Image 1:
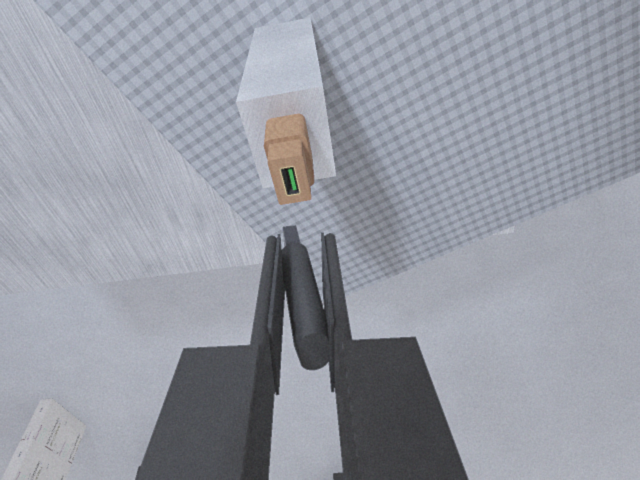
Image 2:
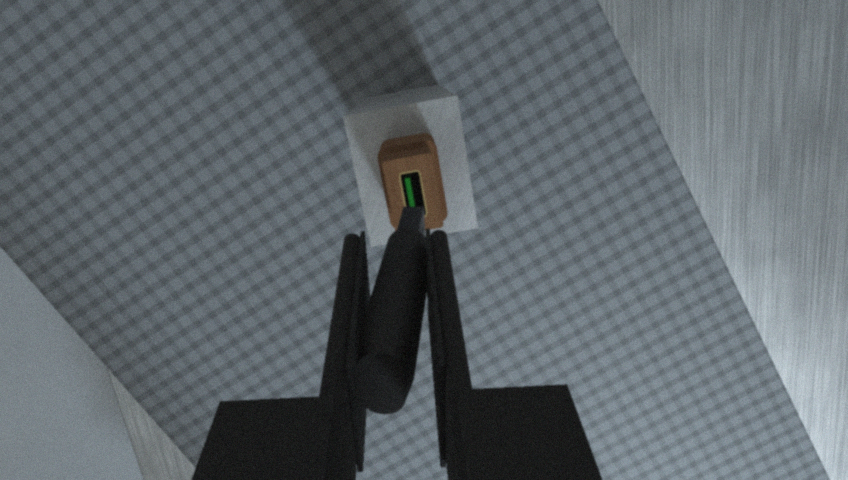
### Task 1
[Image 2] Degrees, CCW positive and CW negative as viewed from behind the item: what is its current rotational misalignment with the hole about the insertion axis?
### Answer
-8.2°
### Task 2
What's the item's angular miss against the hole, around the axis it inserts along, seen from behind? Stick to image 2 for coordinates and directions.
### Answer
8.2 degrees clockwise
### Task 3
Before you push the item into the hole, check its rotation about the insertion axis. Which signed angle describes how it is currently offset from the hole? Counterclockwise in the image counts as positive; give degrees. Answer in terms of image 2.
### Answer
-8.2°
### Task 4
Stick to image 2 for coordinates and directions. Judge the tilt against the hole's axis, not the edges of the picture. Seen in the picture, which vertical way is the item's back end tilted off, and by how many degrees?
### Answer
Down, 11.2°
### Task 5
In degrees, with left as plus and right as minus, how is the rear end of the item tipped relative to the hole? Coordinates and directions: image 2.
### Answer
+6.3°
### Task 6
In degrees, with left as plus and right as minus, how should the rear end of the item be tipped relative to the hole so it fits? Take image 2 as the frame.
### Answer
-6.3°
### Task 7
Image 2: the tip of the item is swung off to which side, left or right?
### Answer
right
